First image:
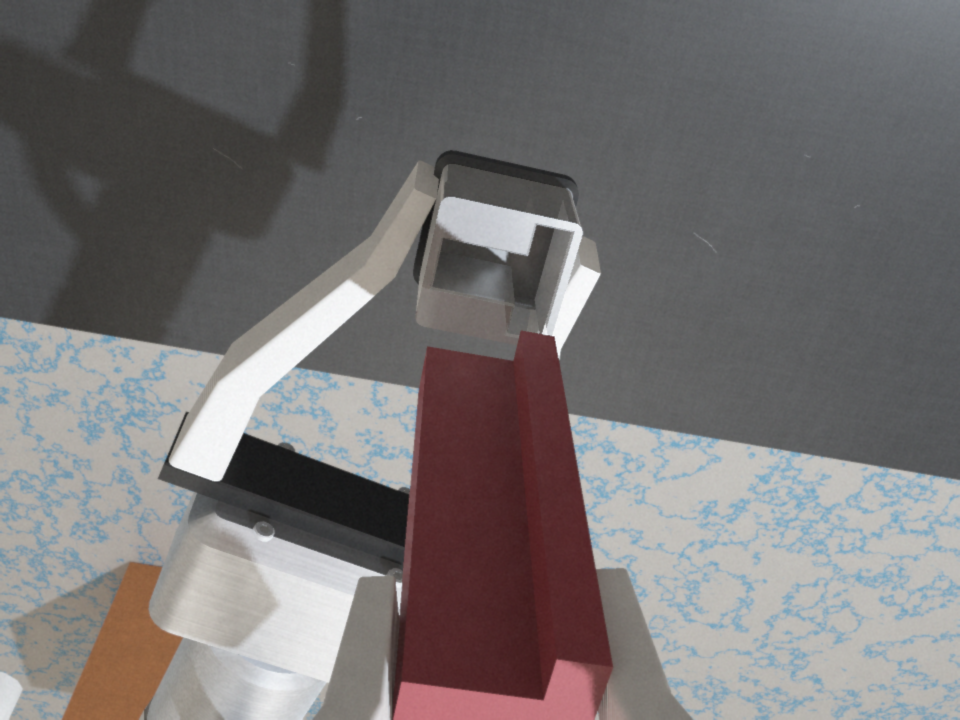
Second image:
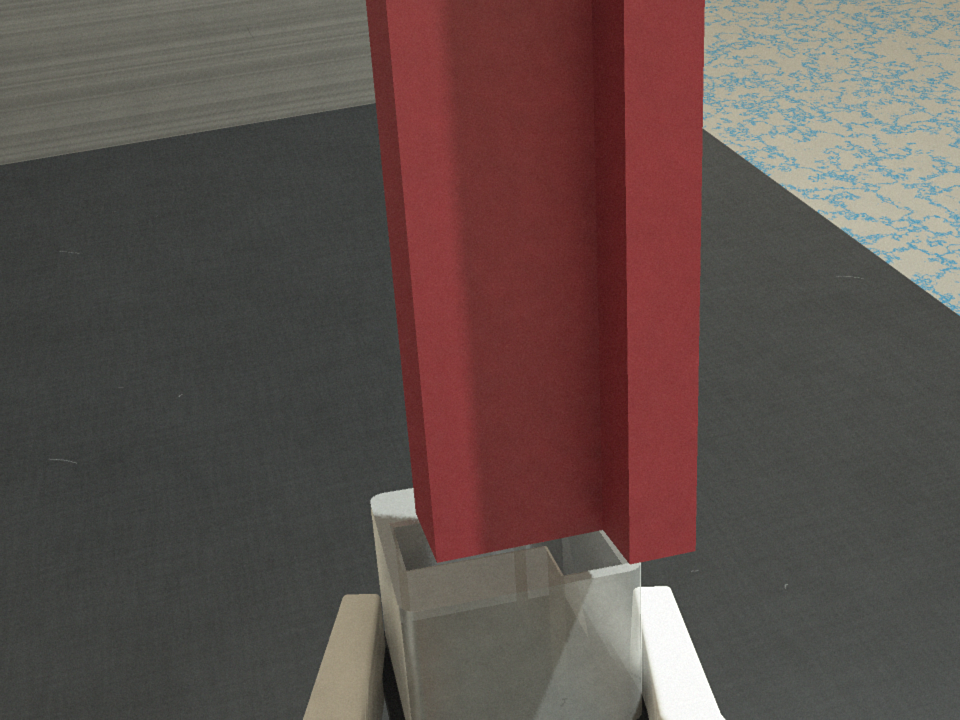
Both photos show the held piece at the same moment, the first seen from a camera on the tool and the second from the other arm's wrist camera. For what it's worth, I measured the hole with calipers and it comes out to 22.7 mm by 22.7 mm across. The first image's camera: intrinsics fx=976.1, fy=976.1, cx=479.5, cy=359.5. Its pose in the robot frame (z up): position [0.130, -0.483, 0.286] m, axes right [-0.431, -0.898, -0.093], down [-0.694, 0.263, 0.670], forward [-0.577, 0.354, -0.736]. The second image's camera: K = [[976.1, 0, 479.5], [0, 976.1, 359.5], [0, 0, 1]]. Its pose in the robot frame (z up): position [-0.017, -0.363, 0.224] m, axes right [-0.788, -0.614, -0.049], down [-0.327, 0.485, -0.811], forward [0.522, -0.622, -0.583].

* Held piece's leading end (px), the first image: (482,378)
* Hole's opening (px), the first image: (497,276)
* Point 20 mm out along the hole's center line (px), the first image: (500,323)
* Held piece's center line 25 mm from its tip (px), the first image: (484,454)
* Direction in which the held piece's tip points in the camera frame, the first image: [-0.01, -0.47, 0.88]
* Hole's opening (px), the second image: (495,528)
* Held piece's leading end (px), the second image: (537,515)
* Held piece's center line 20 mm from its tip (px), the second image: (528,320)
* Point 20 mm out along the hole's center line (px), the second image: (485,368)
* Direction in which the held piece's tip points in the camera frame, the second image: [0.06, 0.93, 0.35]
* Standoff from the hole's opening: 10.4 mm
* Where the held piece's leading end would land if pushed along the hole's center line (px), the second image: (542,605)
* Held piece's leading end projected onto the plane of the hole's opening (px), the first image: (481,352)

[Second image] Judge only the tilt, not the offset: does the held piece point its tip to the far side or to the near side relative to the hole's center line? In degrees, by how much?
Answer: 0 degrees

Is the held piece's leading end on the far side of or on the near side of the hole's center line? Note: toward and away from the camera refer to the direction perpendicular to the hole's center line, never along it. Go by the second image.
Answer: Near side

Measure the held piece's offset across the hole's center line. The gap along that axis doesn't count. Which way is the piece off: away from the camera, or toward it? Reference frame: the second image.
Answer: toward

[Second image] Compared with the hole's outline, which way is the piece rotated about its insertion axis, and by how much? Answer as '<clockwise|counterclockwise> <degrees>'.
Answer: counterclockwise 2

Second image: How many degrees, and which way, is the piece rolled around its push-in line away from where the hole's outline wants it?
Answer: 2° counterclockwise.

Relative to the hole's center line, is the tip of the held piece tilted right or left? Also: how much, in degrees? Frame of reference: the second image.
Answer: 0 degrees

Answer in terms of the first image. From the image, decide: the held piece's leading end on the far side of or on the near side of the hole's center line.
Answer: Far side

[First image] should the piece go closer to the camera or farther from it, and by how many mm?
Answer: closer to the camera, 16.0 mm
